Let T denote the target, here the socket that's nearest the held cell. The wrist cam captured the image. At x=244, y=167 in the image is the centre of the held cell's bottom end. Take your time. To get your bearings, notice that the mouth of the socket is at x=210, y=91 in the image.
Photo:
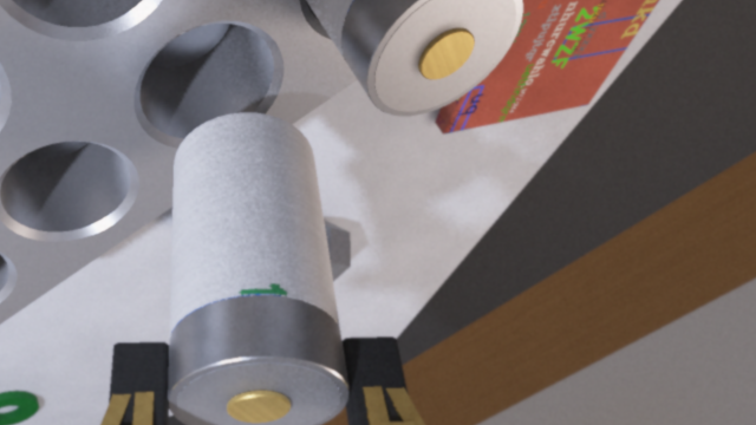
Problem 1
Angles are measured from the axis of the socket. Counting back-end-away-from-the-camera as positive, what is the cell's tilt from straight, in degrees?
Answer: -9 degrees

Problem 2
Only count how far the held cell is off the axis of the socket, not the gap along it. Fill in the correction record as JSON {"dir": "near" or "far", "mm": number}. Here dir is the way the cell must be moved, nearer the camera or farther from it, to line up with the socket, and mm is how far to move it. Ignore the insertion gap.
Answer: {"dir": "near", "mm": 7.0}

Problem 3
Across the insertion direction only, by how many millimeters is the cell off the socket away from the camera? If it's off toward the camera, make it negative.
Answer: +7.0 mm

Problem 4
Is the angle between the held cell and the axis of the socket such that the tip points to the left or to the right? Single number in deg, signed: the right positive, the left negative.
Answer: 15

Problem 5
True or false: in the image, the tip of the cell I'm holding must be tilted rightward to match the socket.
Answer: False
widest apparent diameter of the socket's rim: 142 px
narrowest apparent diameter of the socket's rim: 105 px
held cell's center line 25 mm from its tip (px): x=249, y=250
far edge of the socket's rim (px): x=230, y=134
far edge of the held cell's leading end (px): x=262, y=212
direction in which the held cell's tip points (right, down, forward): [-0.02, -0.81, 0.58]

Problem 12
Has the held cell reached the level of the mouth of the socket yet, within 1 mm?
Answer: no
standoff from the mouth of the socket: 19.9 mm
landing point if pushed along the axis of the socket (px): x=217, y=110
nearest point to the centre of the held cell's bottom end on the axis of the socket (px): x=237, y=148
